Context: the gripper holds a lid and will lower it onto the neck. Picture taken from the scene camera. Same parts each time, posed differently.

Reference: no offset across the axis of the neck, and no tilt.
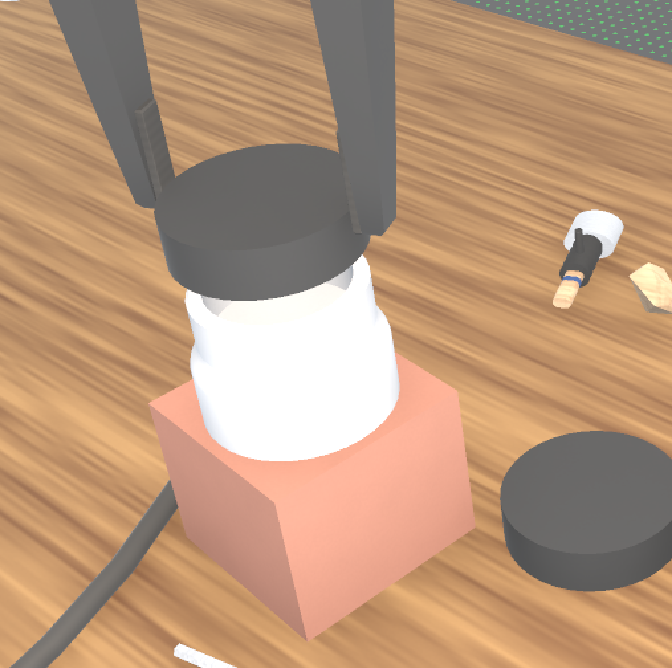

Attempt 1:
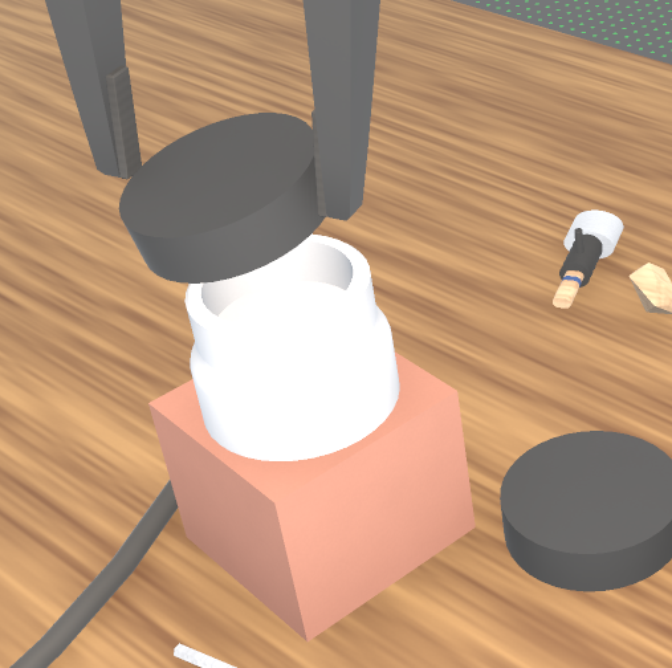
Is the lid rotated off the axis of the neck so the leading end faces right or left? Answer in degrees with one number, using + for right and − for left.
12
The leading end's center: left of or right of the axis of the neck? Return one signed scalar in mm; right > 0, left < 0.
-6

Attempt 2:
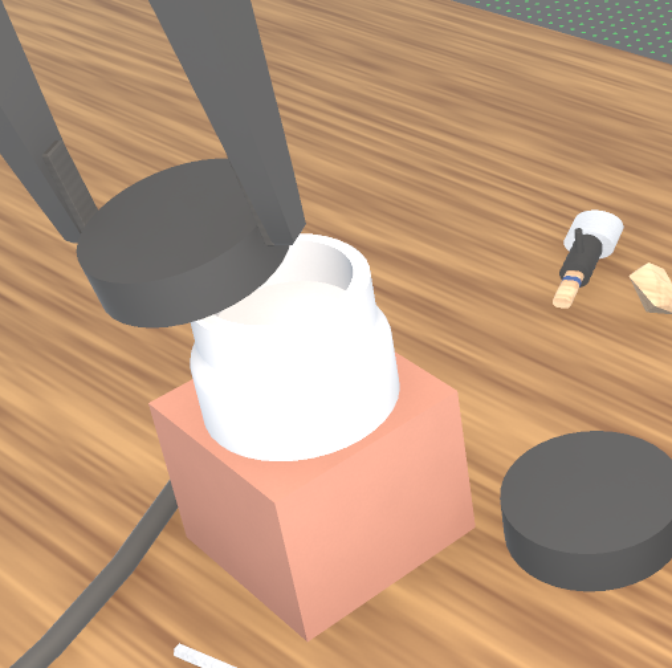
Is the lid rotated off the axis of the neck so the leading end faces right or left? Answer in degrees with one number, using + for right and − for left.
10
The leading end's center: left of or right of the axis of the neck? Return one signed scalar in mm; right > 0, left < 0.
-18

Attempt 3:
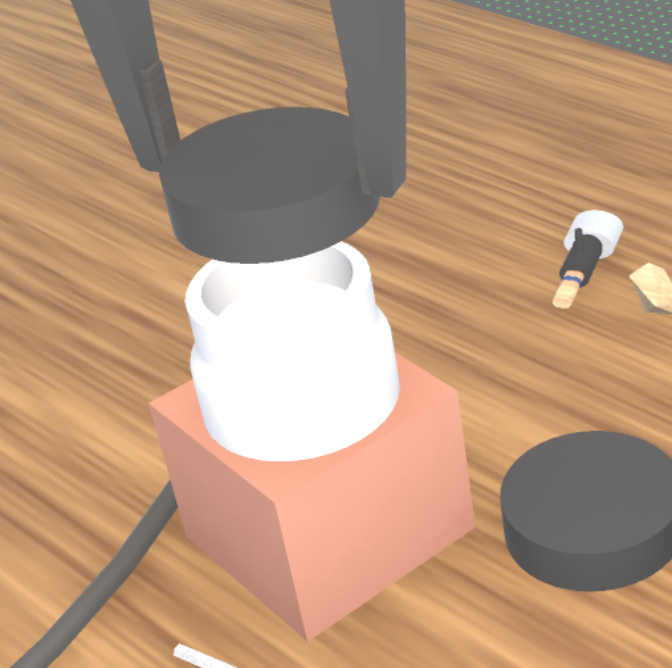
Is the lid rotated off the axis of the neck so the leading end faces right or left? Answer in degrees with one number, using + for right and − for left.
0
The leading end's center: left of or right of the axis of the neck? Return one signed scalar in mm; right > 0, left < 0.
3

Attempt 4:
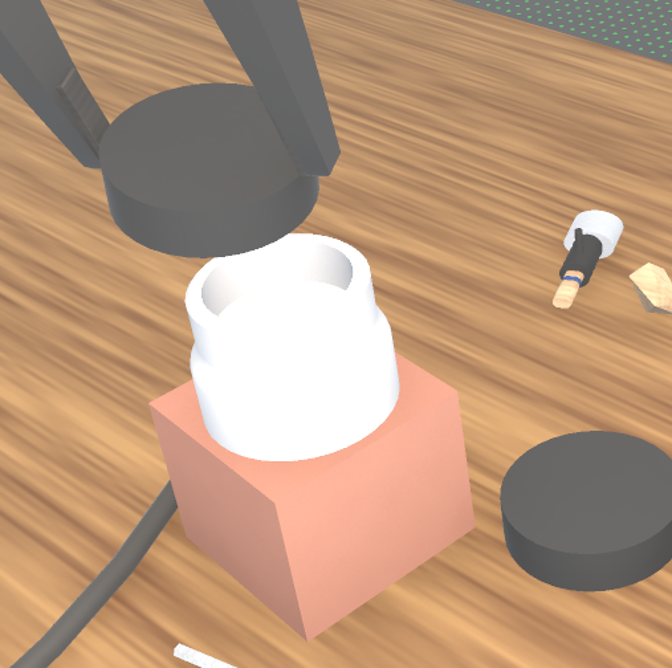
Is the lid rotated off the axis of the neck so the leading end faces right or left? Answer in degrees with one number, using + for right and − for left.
-4
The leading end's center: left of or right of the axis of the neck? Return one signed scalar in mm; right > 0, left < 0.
-10

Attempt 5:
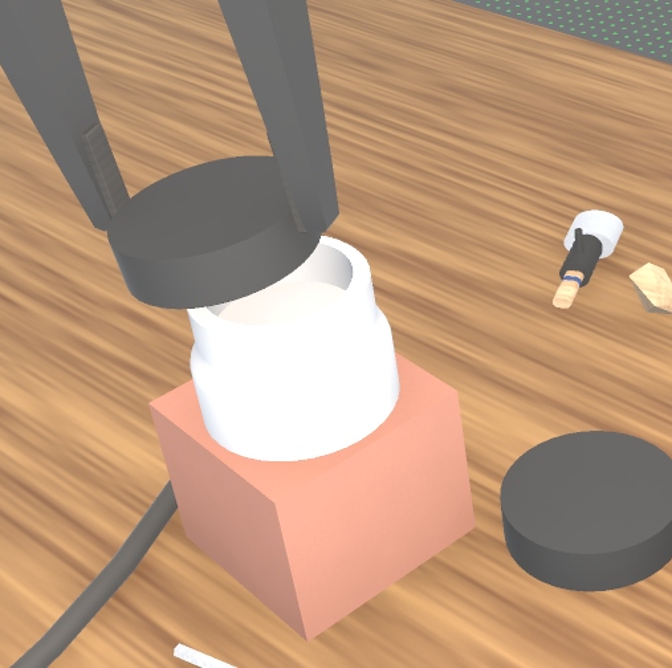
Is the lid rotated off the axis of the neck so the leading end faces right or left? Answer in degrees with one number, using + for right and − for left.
6
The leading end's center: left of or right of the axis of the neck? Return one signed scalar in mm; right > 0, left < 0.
-11

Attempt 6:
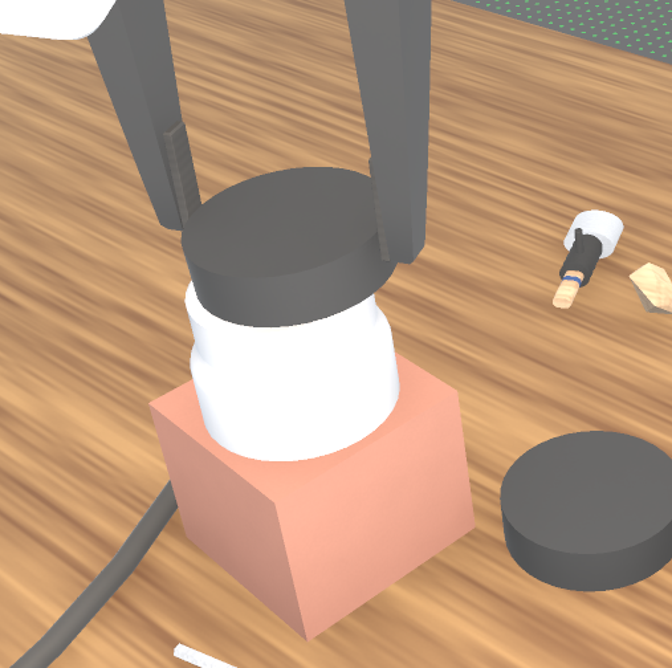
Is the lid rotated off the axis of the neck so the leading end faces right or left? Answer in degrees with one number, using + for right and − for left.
2
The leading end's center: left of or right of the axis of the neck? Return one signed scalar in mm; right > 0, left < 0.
5
